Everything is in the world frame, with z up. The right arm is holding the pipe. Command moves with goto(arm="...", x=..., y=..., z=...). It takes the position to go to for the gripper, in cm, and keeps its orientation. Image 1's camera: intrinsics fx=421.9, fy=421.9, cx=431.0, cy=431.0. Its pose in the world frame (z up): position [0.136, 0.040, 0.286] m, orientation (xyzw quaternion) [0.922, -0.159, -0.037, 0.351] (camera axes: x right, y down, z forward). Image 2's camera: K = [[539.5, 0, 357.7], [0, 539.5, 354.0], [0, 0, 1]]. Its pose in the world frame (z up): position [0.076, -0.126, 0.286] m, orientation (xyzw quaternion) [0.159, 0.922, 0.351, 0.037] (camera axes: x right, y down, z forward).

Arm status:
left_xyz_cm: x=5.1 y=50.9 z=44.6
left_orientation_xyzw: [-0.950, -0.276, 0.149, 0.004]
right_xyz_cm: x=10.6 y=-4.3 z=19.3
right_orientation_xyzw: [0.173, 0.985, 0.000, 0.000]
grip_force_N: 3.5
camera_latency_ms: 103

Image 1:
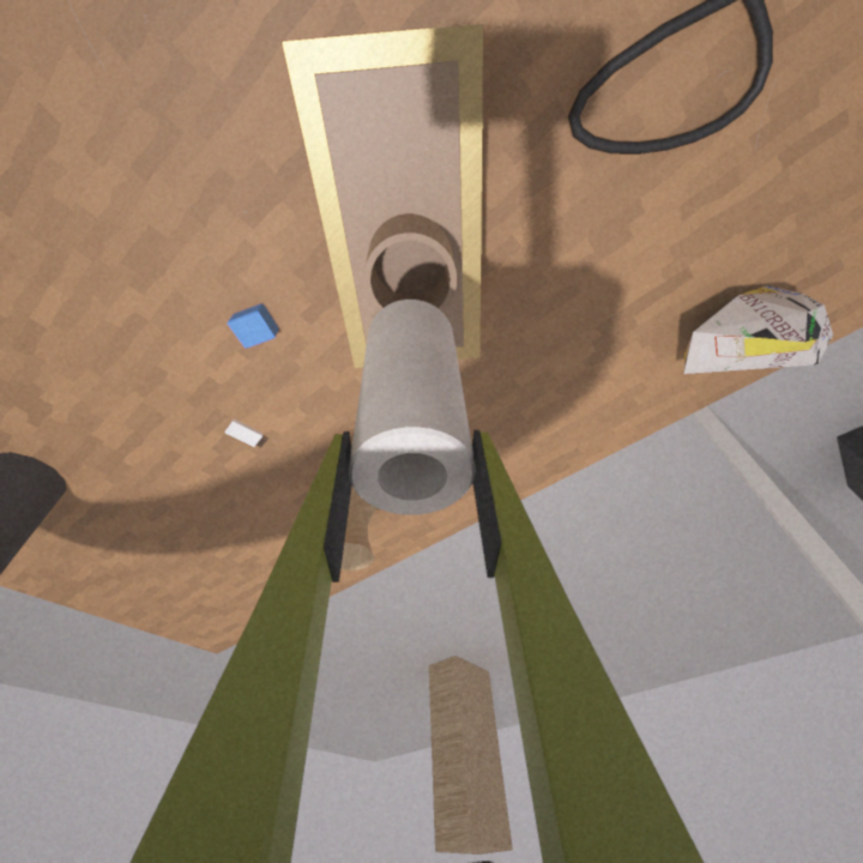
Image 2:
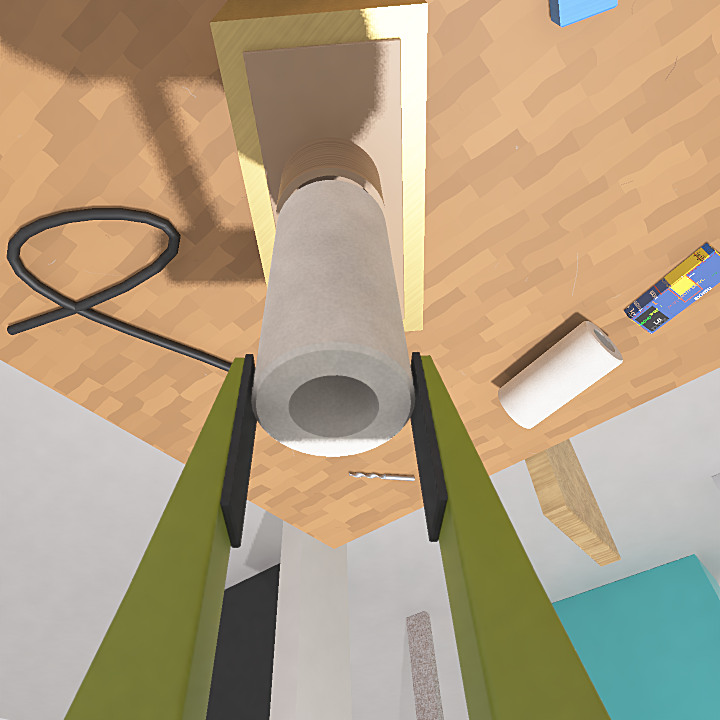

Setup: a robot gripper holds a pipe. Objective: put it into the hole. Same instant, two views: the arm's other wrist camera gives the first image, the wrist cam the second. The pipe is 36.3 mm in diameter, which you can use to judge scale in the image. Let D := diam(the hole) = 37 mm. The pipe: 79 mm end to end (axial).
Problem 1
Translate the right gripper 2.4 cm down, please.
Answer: goto(arm="right", x=10.6, y=-4.3, z=16.9)
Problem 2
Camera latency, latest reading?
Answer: 103 ms
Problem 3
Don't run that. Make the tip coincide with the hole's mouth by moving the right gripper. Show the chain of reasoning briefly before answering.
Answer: Now at x=10.6 y=-4.3 z=19.3
Move by x=0.4 y=1.2 z=-3.2
x: 10.6 + 0.4 = 11.0
y: -4.3 + 1.2 = -3.1
z: 19.3 - 3.2 = 16.1
Final answer: goto(arm="right", x=11.0, y=-3.1, z=16.1)
